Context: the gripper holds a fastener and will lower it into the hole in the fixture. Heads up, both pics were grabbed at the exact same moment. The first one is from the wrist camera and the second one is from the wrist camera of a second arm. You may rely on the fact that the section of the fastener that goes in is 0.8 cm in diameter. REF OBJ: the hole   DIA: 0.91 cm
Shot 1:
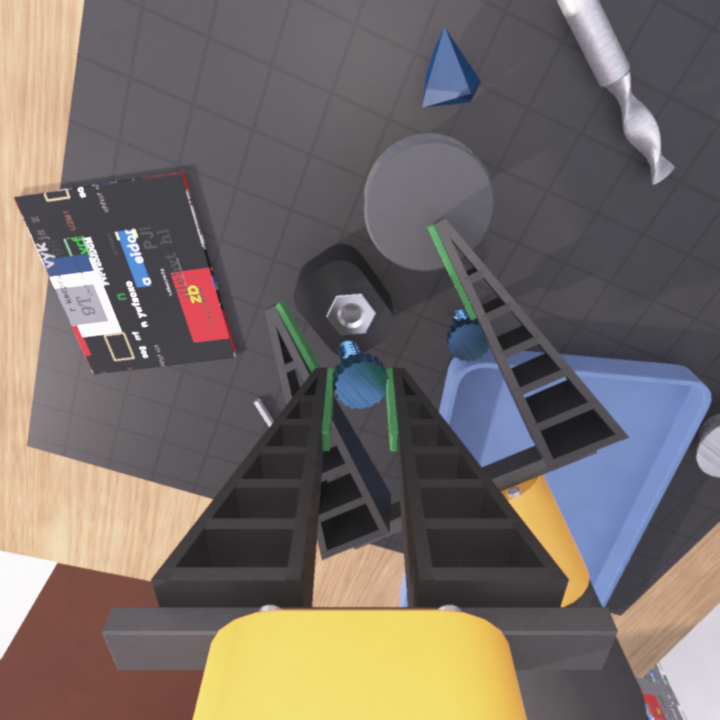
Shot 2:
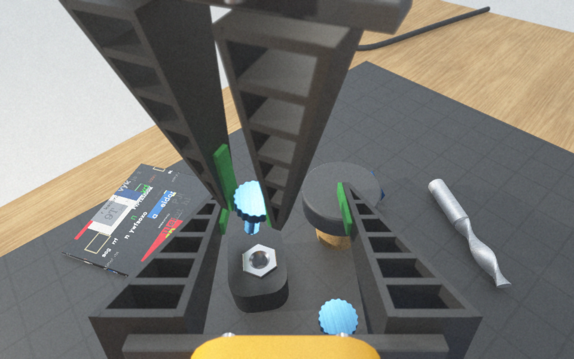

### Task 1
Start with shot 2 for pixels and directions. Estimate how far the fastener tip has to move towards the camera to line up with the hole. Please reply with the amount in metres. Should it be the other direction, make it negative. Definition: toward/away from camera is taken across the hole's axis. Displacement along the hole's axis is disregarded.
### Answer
0.0006
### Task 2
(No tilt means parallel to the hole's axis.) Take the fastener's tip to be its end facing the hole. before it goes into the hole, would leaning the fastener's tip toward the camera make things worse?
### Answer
no
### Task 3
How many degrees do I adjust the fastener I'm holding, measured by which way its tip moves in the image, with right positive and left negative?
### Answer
10°
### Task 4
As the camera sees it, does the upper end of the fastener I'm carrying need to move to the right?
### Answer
No
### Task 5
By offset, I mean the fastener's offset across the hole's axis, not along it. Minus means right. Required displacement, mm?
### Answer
-0.7 mm
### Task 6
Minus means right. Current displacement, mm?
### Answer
0.7 mm
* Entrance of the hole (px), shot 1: [351, 315]
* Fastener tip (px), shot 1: [347, 349]
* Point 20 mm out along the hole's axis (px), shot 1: [350, 336]
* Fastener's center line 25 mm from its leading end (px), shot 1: [361, 382]
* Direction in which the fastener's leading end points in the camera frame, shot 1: [-0.21, -0.48, 0.85]
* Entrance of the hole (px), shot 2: [259, 259]
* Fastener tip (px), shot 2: [251, 228]
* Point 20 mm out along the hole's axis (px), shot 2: [255, 240]
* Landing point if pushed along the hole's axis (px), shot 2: [258, 259]
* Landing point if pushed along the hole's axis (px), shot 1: [349, 315]
